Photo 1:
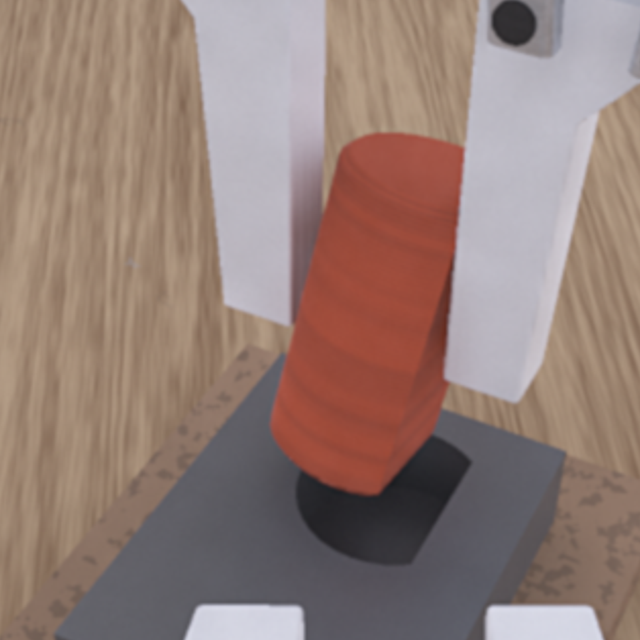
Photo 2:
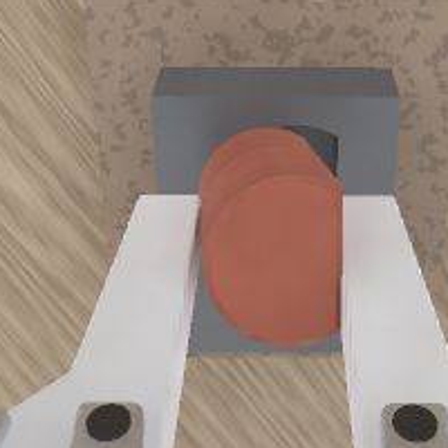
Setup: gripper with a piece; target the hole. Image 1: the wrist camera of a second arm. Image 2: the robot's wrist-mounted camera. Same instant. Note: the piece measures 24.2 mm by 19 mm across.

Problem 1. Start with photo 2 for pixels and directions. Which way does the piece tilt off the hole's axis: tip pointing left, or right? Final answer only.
Left
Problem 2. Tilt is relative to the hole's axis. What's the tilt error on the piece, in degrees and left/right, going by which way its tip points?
6° left
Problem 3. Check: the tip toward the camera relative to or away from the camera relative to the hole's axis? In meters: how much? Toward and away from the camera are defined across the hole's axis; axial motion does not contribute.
Toward, 0.0015 m
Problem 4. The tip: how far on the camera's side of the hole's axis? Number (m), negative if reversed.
+0.0015
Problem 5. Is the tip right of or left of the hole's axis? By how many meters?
Left, 0.0057 m
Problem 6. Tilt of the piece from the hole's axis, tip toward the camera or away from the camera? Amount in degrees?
Away, 16°
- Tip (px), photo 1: (358, 447)
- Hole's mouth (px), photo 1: (391, 492)
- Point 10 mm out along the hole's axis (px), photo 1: (394, 438)
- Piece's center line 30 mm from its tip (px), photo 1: (418, 244)
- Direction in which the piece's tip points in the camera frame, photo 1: [-0.26, 0.82, 0.51]
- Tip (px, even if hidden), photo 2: (265, 192)
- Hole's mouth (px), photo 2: (296, 186)
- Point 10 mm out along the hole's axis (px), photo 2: (297, 215)
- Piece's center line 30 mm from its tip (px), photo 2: (285, 242)
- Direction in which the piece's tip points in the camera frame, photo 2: [-0.10, -0.13, 0.99]
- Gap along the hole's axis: 0.0046 m
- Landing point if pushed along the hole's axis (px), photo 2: (265, 179)
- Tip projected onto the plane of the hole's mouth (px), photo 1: (357, 471)
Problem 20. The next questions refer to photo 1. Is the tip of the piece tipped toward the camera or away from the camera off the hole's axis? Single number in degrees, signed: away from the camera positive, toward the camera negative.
-13
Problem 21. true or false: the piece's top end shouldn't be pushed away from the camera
true
